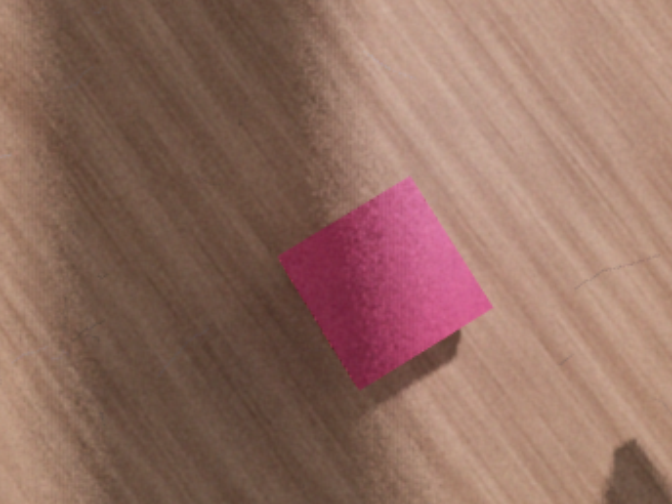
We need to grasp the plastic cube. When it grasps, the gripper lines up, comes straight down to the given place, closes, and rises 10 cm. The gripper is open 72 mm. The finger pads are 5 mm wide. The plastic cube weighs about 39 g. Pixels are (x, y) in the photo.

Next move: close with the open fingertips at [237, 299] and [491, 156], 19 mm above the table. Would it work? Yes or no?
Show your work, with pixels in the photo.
Way in: clear.
The fingers overlap it by 16 mm from their tips.
Width at the pads: 34 mm
Once gripped, the pads press on it head-on.
Weight: about 39 g
Center of mass: [379, 288], 16 mm horizontally from the middle of where it's gripped
The pads can hold that.
Answer: Yes
